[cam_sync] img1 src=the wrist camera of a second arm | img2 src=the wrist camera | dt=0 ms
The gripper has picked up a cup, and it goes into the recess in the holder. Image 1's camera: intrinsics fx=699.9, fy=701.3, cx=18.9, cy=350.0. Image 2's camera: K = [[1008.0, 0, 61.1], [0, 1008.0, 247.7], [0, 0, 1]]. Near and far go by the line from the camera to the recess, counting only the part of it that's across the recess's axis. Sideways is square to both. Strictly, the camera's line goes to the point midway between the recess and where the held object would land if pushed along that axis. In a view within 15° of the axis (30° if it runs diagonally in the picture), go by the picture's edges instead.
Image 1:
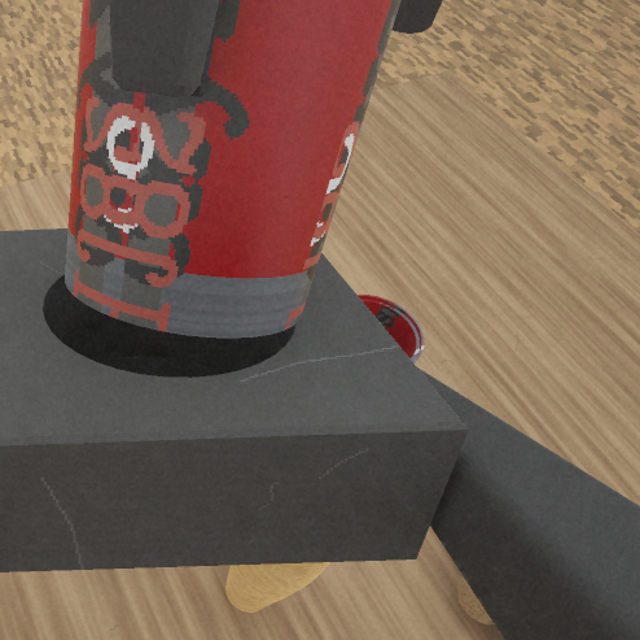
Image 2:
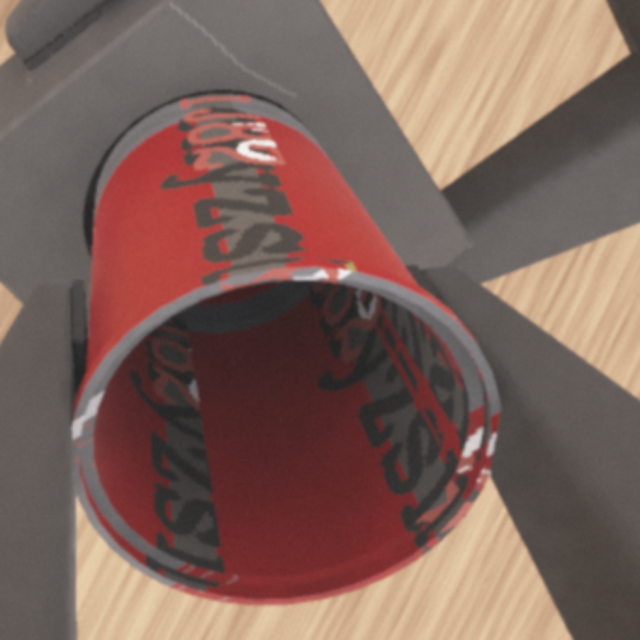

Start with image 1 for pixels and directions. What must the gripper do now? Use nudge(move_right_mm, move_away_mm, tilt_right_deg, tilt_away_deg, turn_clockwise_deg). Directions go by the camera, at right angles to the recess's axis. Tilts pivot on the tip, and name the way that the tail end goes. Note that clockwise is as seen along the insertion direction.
nudge(-2.0, 0.9, -5, -9, 0)
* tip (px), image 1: (180, 289)
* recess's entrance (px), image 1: (165, 305)
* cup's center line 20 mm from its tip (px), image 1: (203, 162)
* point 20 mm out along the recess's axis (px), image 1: (175, 188)
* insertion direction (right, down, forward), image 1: [0.04, 0.83, 0.55]
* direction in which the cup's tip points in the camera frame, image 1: [-0.07, 0.90, 0.43]
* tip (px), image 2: (213, 206)
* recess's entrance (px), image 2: (206, 209)
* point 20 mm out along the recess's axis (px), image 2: (247, 270)
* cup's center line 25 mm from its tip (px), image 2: (235, 287)
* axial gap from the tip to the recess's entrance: 3.6 mm
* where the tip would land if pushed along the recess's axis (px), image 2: (206, 197)
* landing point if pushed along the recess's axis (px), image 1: (178, 308)
